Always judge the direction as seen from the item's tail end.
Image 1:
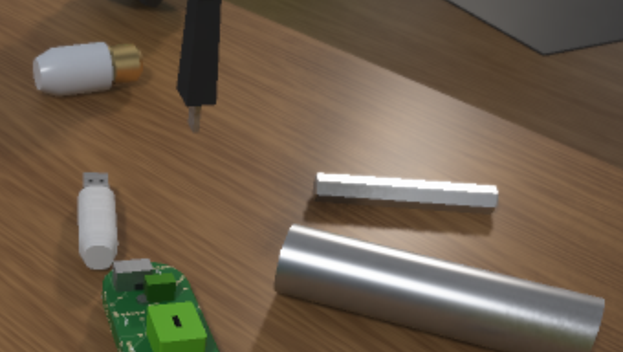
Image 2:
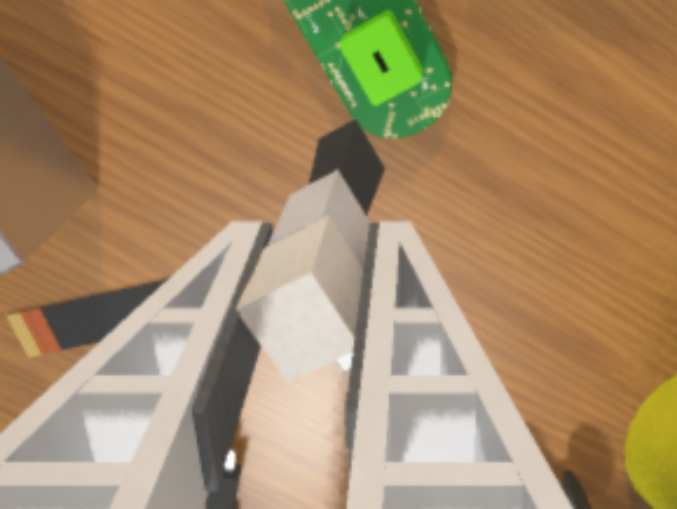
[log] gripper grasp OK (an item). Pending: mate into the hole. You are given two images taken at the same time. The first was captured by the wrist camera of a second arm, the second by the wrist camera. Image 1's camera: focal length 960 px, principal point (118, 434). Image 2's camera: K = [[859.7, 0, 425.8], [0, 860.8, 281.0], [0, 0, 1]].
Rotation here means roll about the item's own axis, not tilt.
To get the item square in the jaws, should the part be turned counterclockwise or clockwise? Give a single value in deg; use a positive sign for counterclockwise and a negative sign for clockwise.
-28
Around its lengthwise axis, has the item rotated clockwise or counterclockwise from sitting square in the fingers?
Counterclockwise
